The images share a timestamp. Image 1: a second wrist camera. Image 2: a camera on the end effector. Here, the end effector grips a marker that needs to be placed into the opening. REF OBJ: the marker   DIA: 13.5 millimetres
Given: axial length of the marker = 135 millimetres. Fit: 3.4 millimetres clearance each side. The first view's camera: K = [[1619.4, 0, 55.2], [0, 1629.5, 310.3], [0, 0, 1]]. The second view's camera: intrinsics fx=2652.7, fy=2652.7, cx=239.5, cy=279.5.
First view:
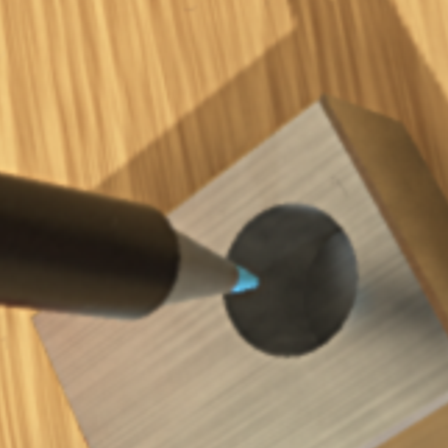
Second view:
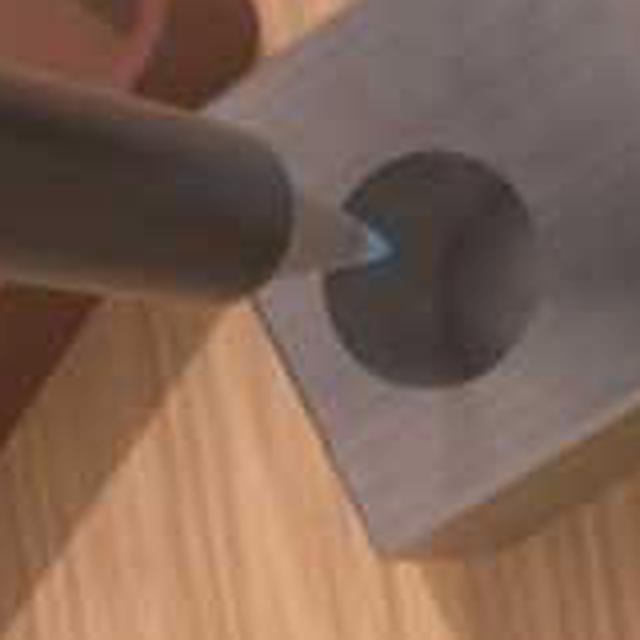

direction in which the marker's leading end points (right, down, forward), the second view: [0.49, 0.08, 0.87]
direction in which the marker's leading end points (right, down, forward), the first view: [0.60, 0.07, 0.80]
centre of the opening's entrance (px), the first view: (288, 280)
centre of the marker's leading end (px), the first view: (253, 281)
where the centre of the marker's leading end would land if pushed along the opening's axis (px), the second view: (429, 258)
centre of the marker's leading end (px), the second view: (381, 249)
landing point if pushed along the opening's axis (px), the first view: (288, 287)

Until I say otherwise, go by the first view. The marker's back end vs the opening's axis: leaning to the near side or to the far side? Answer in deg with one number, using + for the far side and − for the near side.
0
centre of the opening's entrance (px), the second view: (429, 270)

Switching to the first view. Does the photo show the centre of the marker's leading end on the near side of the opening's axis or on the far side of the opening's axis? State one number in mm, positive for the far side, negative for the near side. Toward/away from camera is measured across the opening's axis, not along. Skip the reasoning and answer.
-0.2

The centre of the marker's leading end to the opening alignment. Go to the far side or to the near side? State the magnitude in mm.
0.2 mm to the far side
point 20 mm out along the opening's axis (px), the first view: (207, 266)
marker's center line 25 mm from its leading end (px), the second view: (230, 218)
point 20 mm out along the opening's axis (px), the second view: (319, 249)
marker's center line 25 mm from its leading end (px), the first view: (143, 263)

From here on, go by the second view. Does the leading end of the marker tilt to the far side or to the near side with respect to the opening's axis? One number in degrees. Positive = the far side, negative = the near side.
0
